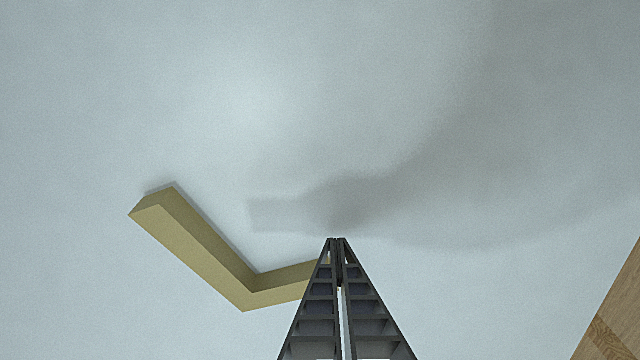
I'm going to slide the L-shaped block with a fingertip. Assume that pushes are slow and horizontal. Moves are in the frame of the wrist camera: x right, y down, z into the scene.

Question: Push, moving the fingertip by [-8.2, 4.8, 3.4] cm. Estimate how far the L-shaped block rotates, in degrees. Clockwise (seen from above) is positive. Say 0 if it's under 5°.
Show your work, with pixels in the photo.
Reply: The push goes from [335, 242] to [208, 302].
In the photo, it goes mostly left.
The center of mass is at [243, 267].
The push's line passes below the center of mass.
Pushing left, below the center of mass, turns it clockwise.
Answer: 37

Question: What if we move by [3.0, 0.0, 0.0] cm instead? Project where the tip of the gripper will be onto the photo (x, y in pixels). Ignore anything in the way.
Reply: [392, 243]

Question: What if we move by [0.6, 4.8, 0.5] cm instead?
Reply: [347, 328]
